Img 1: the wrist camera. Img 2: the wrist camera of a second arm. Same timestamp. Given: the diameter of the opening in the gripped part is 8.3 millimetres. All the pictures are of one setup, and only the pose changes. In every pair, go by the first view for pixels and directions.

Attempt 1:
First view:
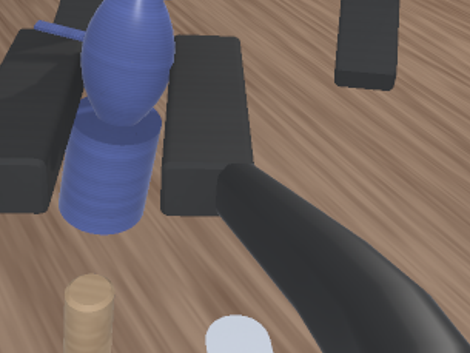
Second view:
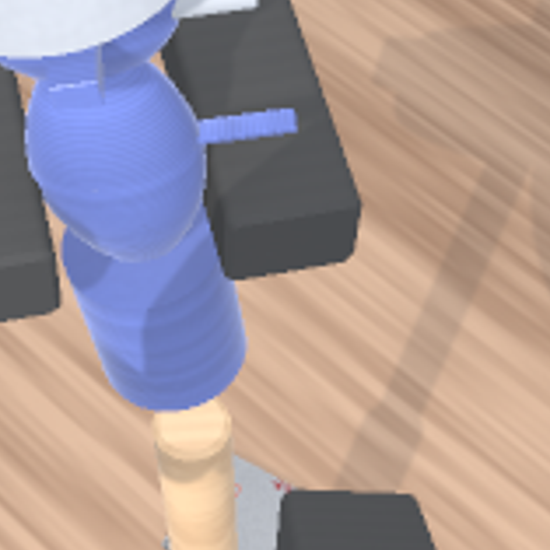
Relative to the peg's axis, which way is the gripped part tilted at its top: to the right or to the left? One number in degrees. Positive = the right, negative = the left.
5
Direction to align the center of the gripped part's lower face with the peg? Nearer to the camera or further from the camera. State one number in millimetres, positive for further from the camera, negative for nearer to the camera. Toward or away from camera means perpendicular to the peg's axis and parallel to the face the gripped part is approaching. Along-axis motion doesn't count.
-1
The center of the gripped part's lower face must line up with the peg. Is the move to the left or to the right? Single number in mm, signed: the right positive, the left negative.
-1
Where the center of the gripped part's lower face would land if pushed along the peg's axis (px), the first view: (97, 282)
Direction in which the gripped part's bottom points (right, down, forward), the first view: [-0.22, 0.88, 0.42]

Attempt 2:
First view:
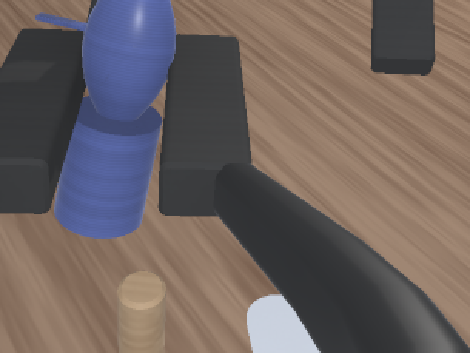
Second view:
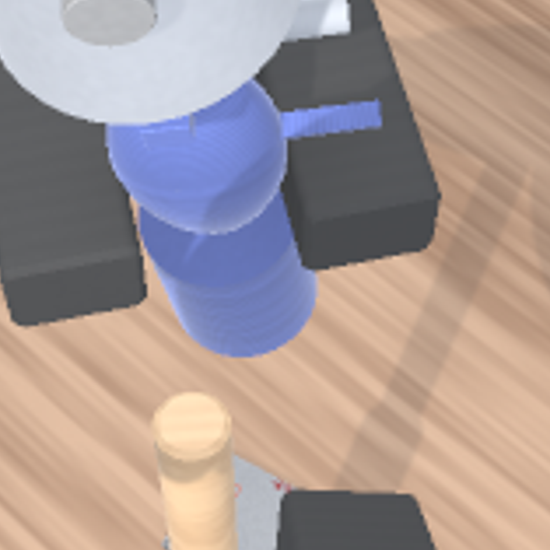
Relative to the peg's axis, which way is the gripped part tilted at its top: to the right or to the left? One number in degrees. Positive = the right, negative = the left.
10
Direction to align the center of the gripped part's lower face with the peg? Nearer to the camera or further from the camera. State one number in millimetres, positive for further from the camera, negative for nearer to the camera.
1
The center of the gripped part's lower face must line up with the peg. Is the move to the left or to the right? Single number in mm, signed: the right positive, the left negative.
6
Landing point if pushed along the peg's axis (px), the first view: (101, 297)
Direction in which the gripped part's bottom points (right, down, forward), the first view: [-0.22, 0.94, 0.27]

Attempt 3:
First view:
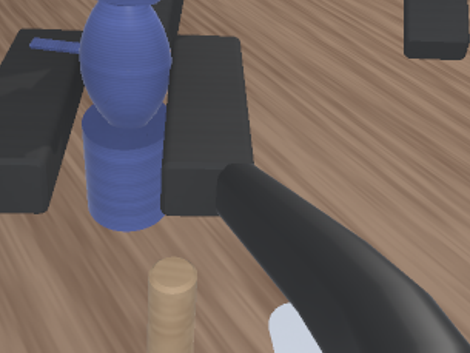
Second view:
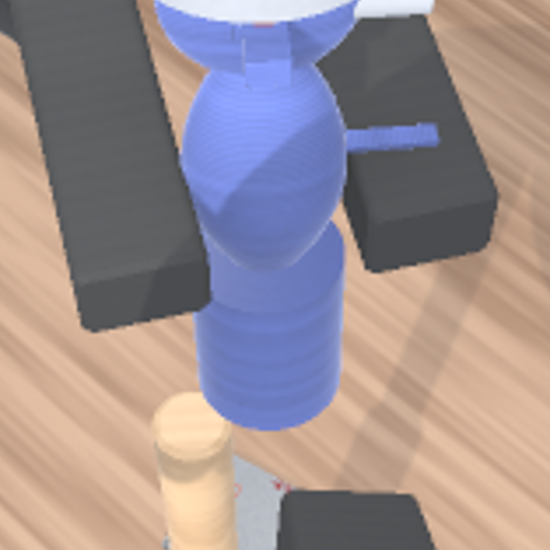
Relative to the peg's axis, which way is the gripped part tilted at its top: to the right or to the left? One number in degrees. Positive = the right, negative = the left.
-1
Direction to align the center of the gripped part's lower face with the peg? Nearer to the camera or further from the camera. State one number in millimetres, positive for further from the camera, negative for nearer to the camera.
-4
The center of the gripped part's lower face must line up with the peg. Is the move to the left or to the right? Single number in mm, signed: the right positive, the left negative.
7
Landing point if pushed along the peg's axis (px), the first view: (130, 255)
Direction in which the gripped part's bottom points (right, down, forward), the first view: [-0.07, 0.85, 0.52]
